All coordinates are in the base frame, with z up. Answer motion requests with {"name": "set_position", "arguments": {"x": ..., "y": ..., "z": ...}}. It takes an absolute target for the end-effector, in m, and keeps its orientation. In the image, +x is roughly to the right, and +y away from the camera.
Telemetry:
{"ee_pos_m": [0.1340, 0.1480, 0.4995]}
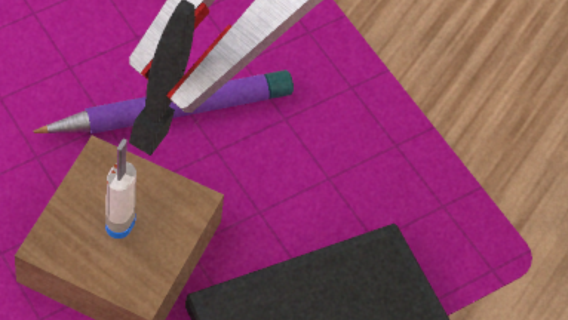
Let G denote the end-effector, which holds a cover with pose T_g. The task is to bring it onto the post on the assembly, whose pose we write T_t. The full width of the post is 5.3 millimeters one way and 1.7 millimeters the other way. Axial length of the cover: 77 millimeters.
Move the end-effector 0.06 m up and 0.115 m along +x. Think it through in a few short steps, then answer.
Now at [0.1340, 0.1480, 0.4995]
Move by [0.1150, 0.0000, 0.0600]
x: 0.1340 + 0.1150 = 0.2490
y: 0.1480 + 0.0000 = 0.1480
z: 0.4995 + 0.0600 = 0.5595
Answer: {"name": "set_position", "arguments": {"x": 0.2490, "y": 0.1480, "z": 0.5595}}
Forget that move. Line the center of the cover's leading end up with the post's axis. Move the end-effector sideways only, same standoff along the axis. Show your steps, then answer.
Now at [0.1340, 0.1480, 0.4995]
Move by [-0.0097, -0.0019, 0.0000]
x: 0.1340 - 0.0097 = 0.1243
y: 0.1480 - 0.0019 = 0.1461
z: 0.4995 + 0.0000 = 0.4995
Answer: {"name": "set_position", "arguments": {"x": 0.1243, "y": 0.1461, "z": 0.4995}}
